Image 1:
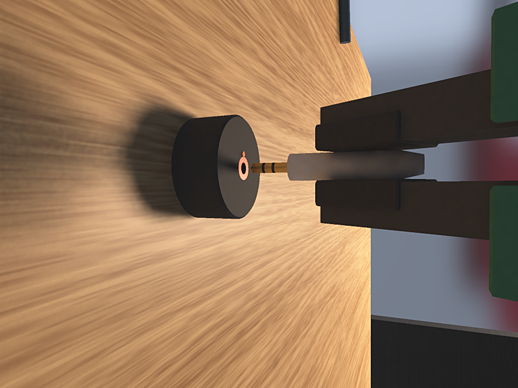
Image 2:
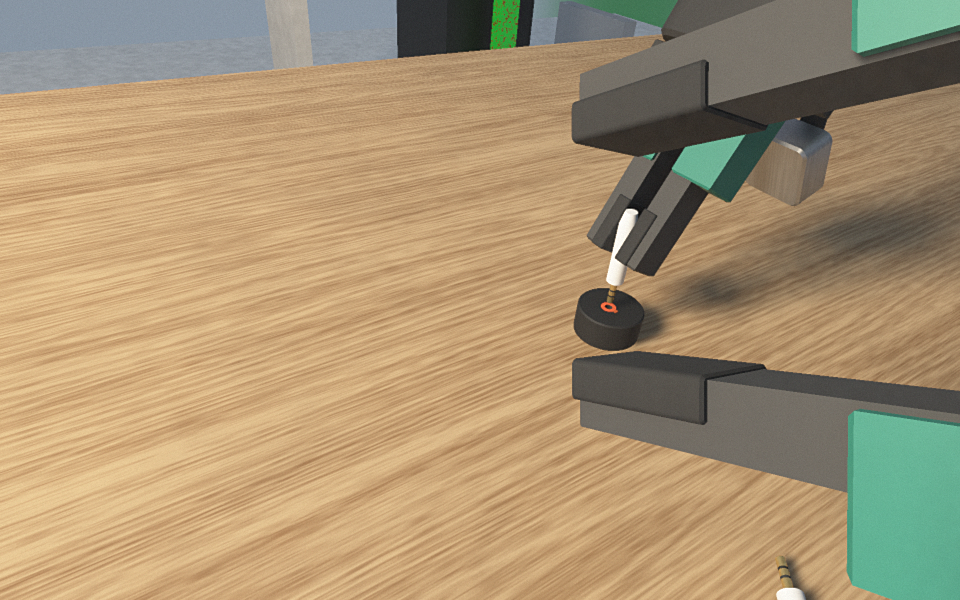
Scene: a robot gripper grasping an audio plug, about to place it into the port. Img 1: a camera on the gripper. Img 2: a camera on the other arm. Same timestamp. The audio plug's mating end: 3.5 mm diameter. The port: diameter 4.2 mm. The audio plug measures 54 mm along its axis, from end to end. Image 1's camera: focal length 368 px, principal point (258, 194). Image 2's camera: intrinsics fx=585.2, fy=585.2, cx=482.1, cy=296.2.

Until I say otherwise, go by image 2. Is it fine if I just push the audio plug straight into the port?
Yes. It's lined up and straight, so guide it straight in.
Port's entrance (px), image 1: (243, 168)
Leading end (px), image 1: (252, 168)
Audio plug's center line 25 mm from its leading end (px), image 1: (323, 166)
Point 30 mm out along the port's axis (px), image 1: (328, 166)
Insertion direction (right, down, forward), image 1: [-0.93, 0.00, 0.38]
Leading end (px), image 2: (609, 302)
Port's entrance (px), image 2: (608, 307)
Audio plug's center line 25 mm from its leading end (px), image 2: (619, 263)
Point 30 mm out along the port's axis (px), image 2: (620, 260)
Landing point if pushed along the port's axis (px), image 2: (608, 306)
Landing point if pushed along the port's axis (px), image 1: (243, 168)
